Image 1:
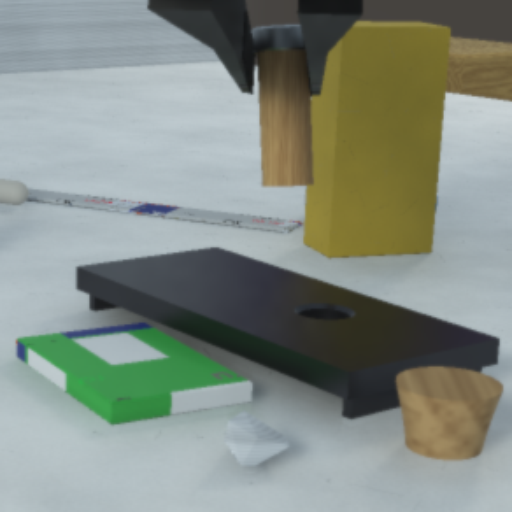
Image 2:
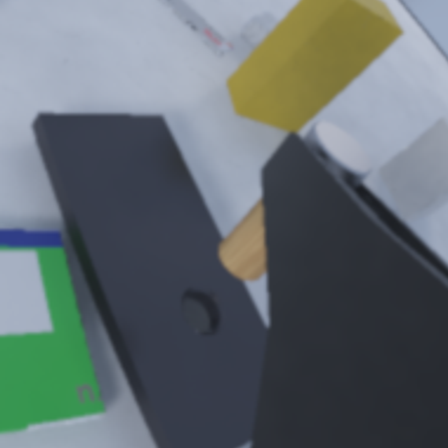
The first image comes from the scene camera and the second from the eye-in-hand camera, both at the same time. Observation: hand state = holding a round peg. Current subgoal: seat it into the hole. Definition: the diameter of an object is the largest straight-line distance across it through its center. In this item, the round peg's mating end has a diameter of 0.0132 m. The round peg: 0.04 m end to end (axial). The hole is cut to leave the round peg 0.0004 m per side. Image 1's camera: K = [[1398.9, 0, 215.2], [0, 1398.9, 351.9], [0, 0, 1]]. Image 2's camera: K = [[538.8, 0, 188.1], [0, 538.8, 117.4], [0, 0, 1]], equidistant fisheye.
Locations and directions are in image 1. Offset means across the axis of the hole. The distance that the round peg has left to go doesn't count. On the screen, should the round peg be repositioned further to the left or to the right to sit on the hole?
It should be repositioned further to the right.

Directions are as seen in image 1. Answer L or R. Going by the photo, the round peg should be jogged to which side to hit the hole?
R

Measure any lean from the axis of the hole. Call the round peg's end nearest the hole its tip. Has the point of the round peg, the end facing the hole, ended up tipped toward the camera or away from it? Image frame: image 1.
Toward the camera

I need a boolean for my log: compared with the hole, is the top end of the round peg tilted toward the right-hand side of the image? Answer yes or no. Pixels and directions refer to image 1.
no

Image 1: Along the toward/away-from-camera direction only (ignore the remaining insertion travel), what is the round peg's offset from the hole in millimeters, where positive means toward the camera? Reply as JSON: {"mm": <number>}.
{"mm": 6}

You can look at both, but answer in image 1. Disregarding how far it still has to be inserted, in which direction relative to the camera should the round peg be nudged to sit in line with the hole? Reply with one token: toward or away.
away

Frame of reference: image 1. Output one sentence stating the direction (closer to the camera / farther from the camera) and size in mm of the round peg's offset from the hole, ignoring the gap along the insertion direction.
The round peg is 6 mm closer to the camera.
